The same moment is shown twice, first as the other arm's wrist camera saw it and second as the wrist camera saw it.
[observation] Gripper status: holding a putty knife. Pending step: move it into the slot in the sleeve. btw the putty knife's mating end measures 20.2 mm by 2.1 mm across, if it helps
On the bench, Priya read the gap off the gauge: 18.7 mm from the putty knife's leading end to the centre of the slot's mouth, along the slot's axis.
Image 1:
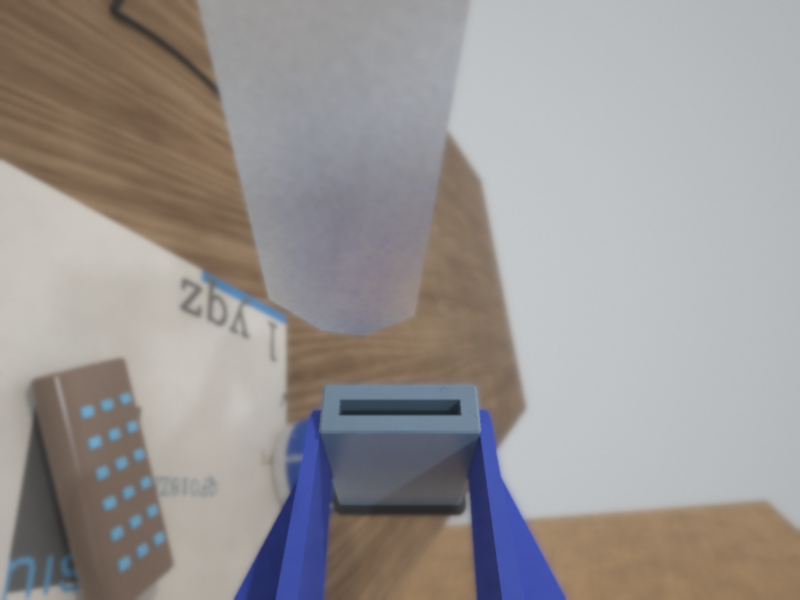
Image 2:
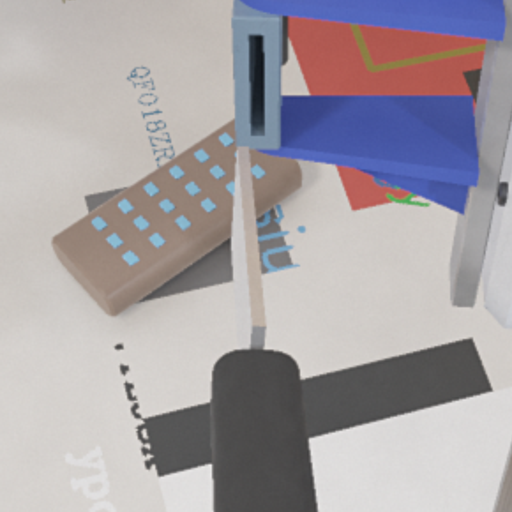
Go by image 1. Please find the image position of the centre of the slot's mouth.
(399, 407)
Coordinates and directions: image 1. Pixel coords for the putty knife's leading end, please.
(343, 330)
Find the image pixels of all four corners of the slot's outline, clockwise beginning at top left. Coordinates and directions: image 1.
(339, 399), (460, 399), (461, 415), (338, 415)
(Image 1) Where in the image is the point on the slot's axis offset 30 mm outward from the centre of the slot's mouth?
(399, 301)
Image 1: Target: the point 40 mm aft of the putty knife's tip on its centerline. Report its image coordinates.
(336, 105)
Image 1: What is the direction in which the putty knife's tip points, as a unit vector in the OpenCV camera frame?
[-0.07, 0.55, 0.83]
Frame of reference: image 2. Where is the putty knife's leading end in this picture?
(238, 176)
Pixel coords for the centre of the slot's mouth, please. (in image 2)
(257, 87)
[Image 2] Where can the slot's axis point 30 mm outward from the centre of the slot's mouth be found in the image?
(252, 169)
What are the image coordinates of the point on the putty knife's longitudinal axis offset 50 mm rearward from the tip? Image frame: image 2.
(250, 331)
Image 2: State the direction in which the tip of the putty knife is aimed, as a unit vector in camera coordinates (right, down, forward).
[-0.10, -0.71, 0.70]
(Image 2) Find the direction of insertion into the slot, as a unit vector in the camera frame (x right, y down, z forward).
[-0.01, -0.76, 0.65]
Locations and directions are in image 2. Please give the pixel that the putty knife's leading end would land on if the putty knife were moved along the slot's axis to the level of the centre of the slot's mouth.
(241, 126)
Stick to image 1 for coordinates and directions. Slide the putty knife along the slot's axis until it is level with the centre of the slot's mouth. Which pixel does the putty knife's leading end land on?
(352, 390)
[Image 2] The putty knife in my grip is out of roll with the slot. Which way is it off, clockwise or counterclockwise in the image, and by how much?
Clockwise, by 5°.
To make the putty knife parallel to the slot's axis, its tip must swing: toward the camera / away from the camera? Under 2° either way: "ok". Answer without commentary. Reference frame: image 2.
Toward
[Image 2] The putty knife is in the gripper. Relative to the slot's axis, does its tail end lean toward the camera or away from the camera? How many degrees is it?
Toward, 4°
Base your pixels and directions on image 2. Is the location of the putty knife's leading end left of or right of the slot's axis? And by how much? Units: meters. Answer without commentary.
Left, 0.003 m
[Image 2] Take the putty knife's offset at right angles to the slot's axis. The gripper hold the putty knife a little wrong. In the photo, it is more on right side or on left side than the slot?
Left side
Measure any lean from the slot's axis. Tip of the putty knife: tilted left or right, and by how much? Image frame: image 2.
Left by 4°
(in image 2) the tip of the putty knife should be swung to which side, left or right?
right
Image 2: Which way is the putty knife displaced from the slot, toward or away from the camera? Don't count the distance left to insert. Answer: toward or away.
away
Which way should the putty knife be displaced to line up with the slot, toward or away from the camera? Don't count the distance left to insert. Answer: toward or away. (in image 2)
toward
